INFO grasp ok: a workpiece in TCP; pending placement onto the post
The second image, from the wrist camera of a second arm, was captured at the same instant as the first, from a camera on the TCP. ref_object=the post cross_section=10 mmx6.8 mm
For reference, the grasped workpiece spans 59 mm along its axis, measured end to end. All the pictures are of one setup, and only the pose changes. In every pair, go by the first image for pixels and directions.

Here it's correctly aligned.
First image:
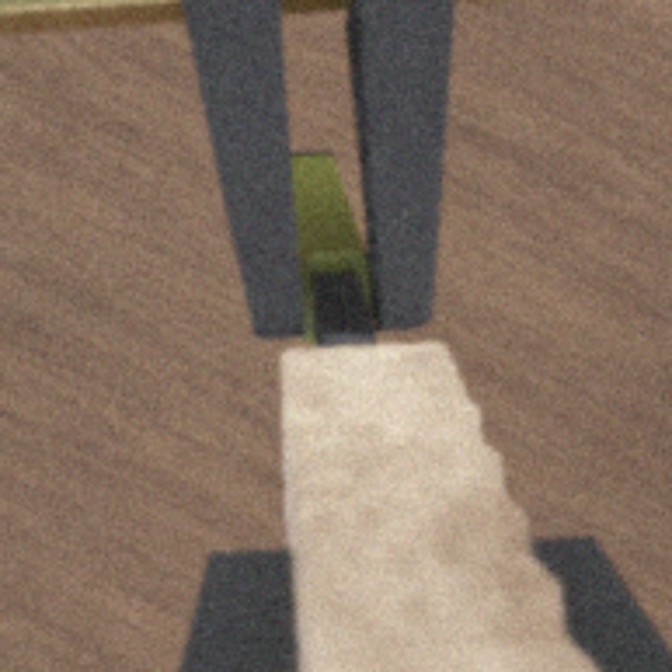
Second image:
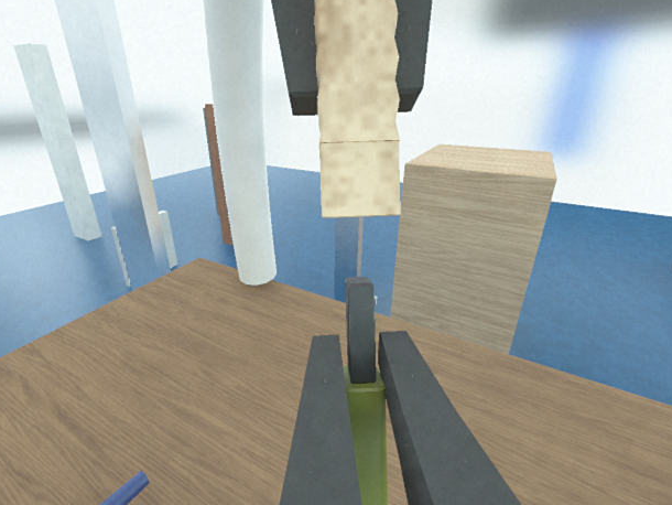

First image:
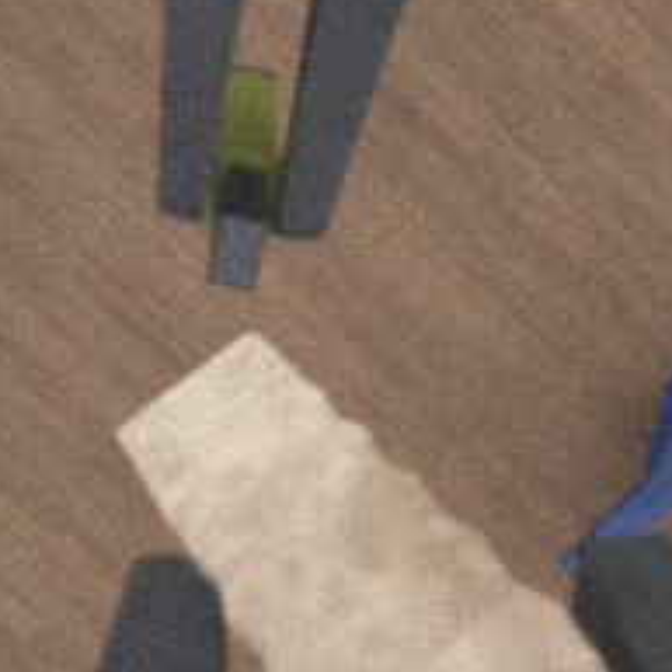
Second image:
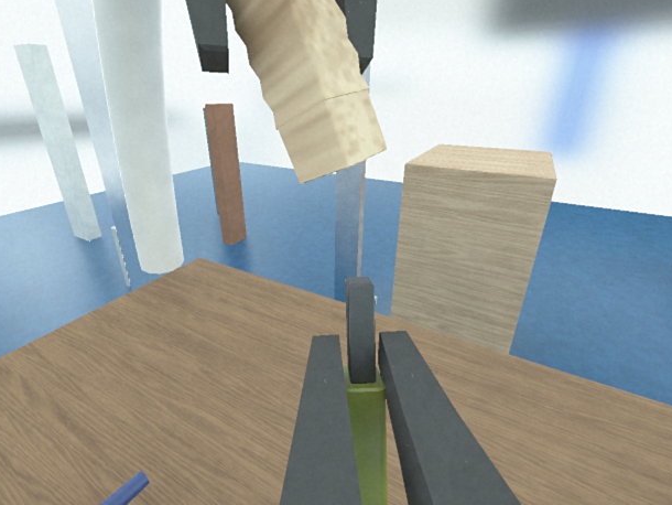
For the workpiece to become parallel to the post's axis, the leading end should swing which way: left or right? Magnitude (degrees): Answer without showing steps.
21° right
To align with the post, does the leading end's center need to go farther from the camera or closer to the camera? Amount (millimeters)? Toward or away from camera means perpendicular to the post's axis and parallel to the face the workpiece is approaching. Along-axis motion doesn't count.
11.5 mm closer
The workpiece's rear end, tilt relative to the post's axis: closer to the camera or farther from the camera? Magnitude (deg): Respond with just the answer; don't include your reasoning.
5° closer

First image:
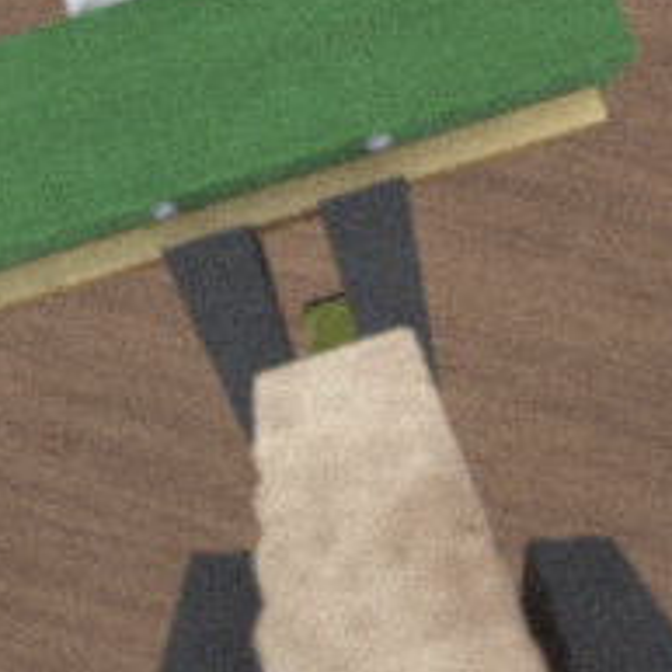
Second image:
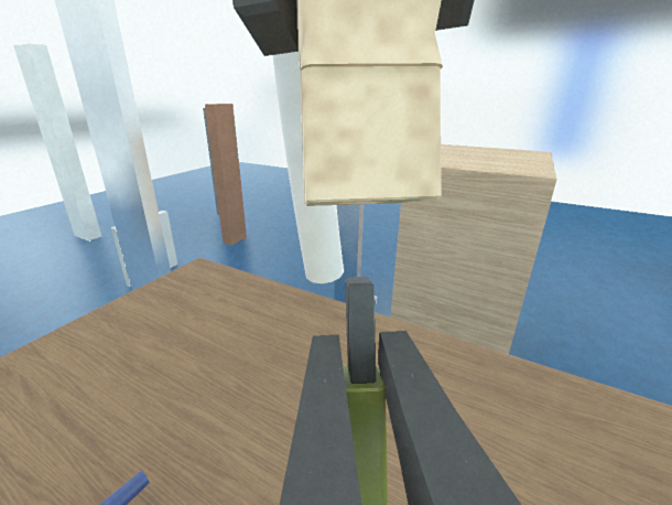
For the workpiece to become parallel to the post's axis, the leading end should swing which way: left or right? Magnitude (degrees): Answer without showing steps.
0°
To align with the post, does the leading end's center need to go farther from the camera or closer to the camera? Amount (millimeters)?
34.4 mm farther
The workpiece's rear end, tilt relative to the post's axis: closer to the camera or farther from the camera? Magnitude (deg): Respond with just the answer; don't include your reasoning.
0°

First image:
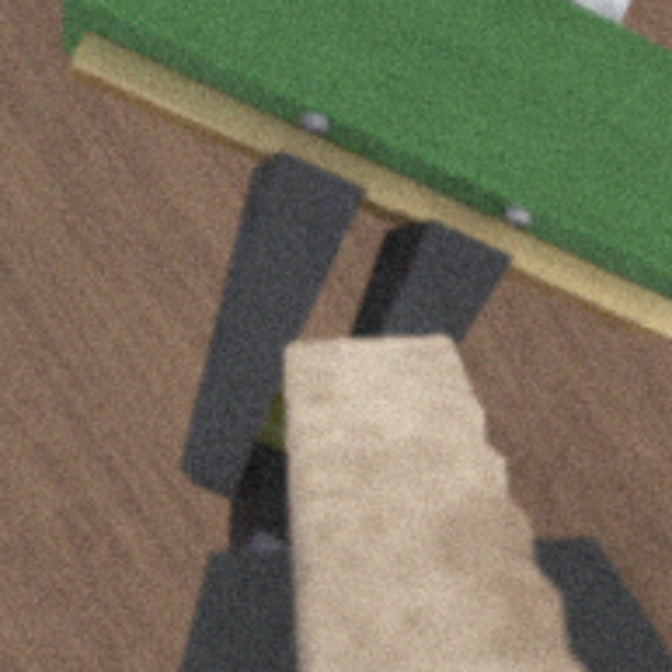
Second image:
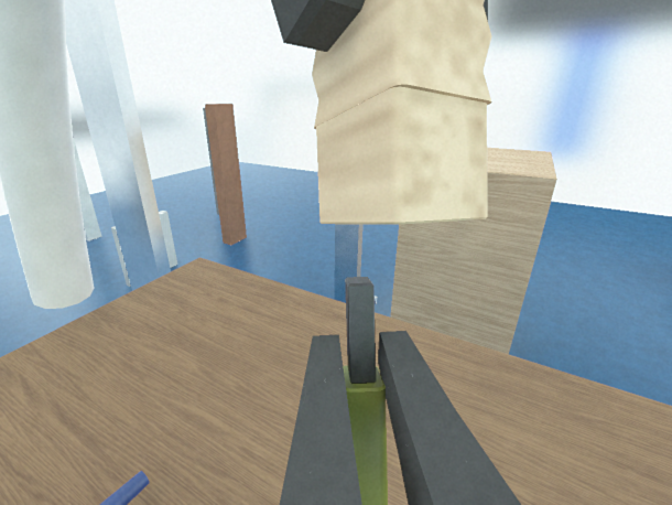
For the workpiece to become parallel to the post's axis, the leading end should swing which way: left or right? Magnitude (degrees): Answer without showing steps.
0°
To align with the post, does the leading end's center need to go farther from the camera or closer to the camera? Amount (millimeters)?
30.3 mm farther
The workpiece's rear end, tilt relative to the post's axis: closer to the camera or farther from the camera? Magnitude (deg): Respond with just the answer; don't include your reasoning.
0°

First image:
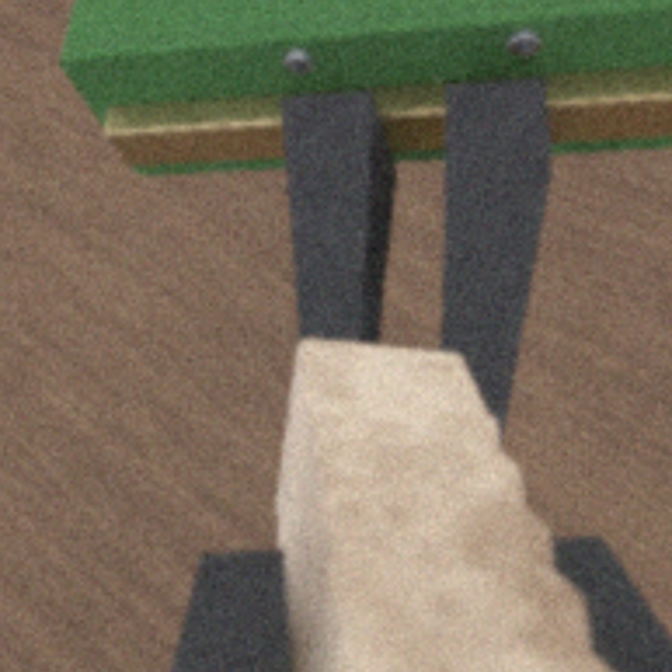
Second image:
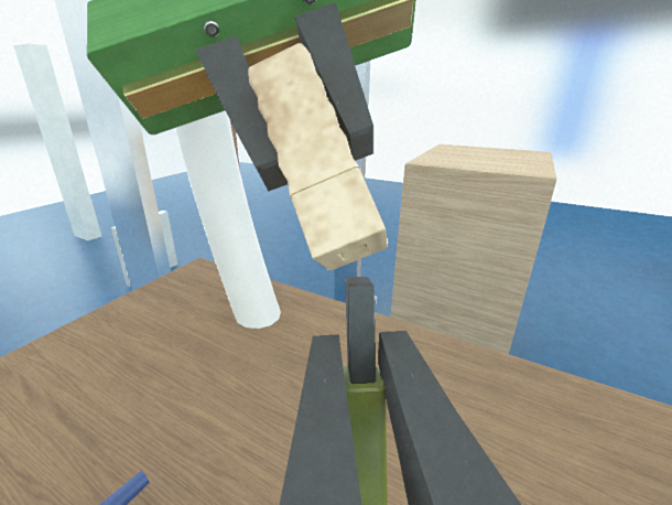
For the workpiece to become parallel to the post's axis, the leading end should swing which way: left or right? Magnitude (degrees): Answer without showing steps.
17° right
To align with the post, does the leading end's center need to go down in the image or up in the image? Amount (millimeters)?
1.2 mm down
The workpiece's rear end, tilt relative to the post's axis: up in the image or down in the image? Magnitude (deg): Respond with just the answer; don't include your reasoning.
21° down
